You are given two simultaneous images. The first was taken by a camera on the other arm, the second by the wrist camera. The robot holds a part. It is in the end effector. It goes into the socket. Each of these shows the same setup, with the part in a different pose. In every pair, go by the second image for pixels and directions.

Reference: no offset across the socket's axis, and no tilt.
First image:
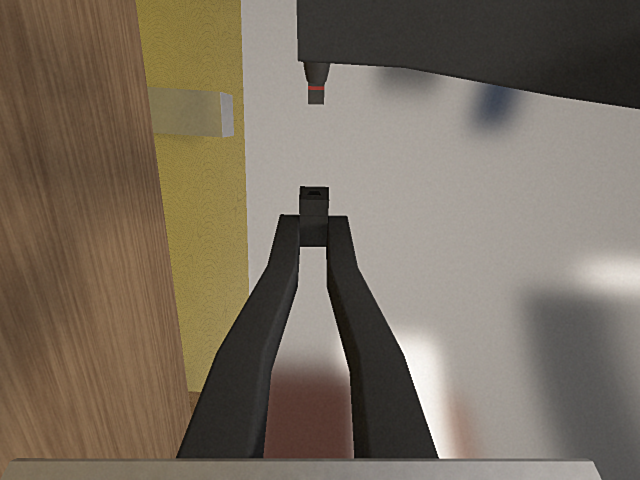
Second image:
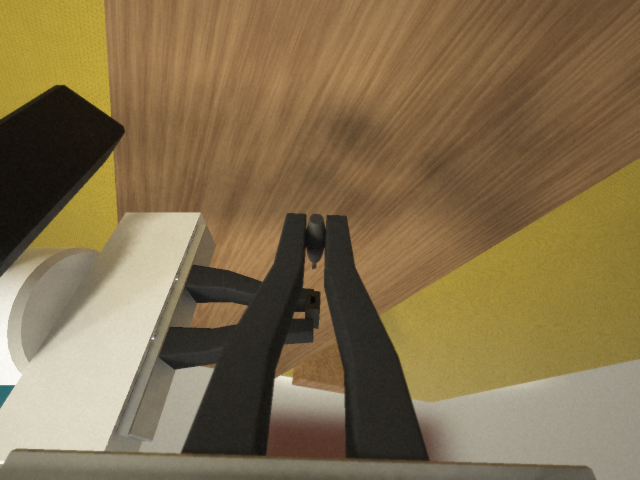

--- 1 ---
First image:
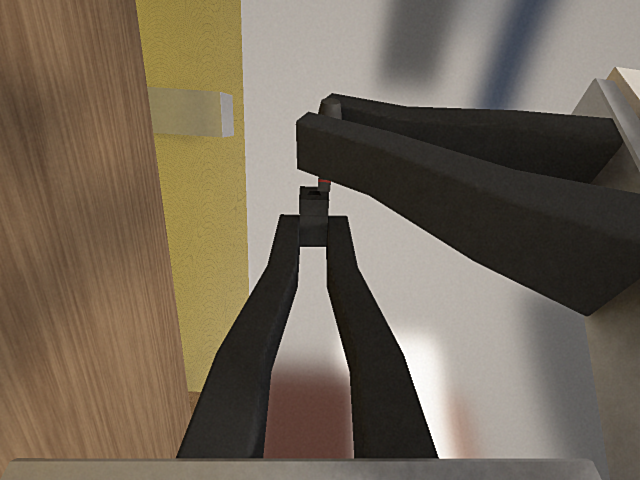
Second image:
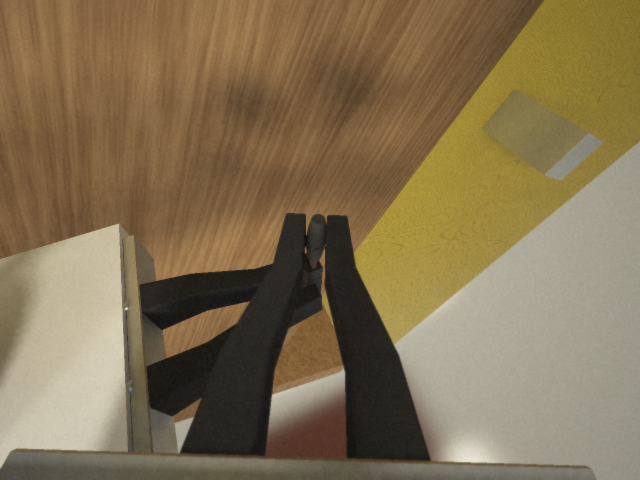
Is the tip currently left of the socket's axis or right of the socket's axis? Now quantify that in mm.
1.1 mm right
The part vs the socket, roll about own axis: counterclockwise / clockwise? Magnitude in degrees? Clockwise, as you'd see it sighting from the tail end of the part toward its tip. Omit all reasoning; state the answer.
2° clockwise

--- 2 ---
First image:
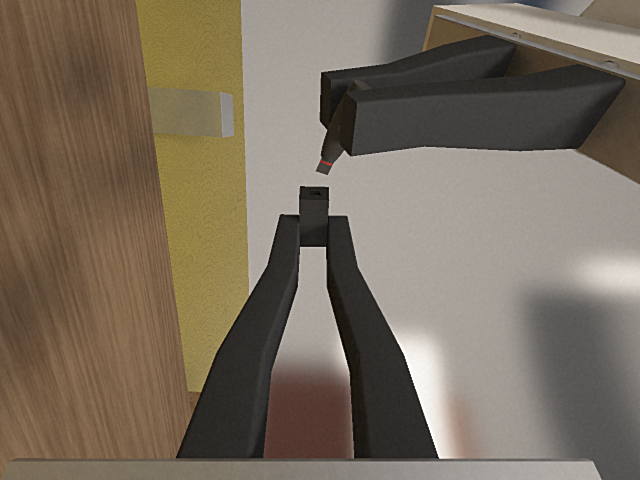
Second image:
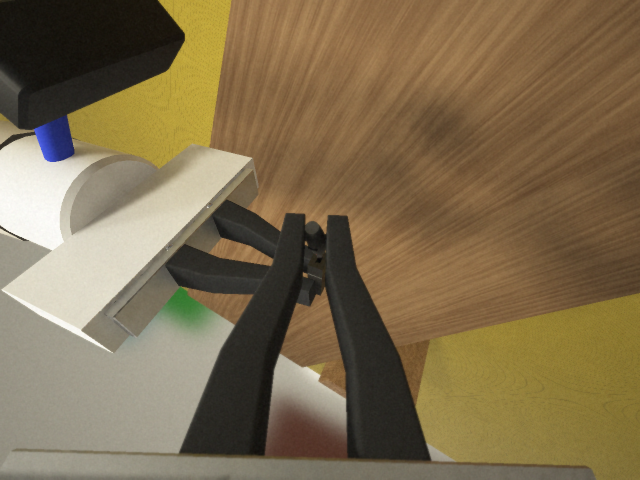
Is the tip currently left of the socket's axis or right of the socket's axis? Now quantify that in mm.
0.6 mm right
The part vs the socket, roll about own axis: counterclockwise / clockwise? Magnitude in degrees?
1° counterclockwise

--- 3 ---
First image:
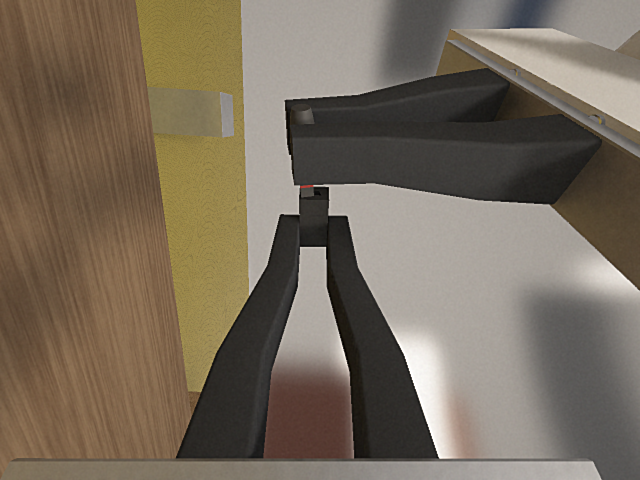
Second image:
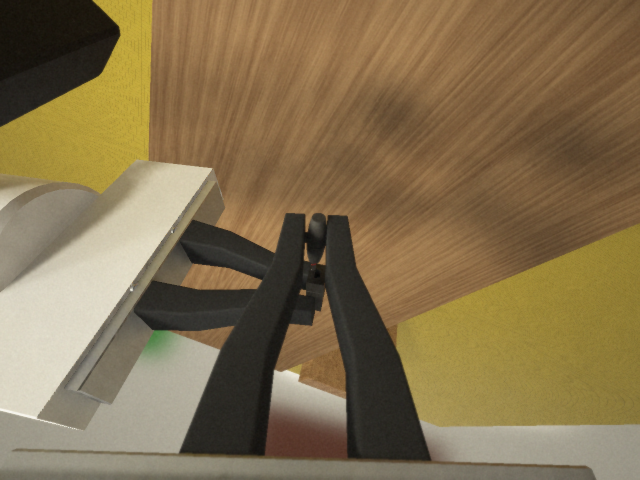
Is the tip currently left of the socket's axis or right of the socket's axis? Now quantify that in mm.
1.9 mm left
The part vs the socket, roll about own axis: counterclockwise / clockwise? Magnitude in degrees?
9° counterclockwise
